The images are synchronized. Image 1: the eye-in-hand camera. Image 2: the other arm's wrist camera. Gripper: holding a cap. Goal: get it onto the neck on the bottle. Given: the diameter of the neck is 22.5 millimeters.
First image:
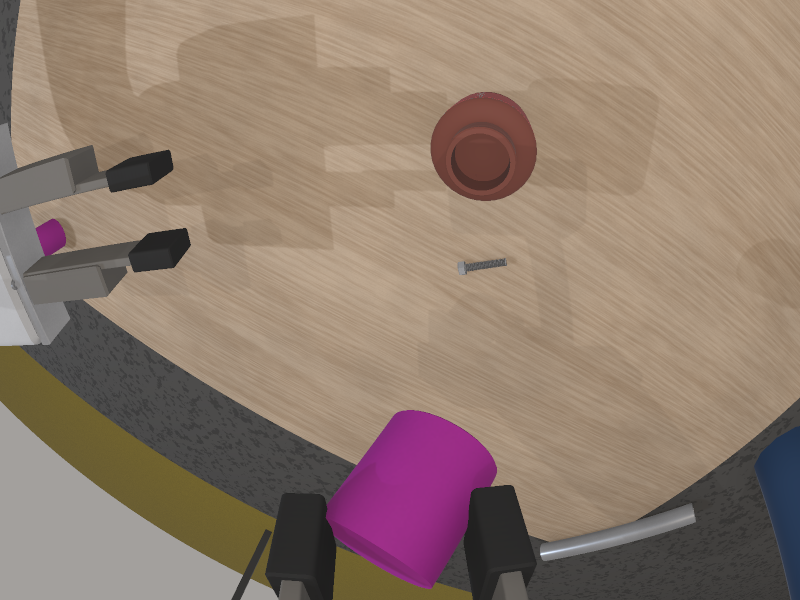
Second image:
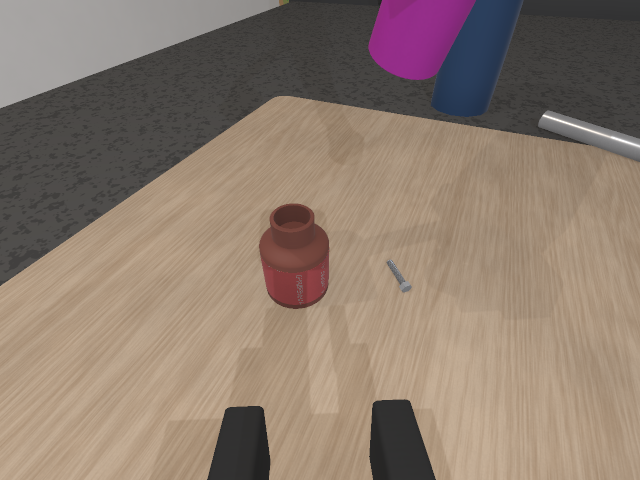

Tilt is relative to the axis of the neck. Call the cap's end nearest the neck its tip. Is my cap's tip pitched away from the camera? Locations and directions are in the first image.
No.
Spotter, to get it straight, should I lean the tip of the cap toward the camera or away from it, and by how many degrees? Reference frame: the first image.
Away from the camera, 12°
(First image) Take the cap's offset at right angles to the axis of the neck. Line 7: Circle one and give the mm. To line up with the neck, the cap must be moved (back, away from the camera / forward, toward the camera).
Forward, toward the camera, 44.0 mm
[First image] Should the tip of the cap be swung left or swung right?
It should be swung left.
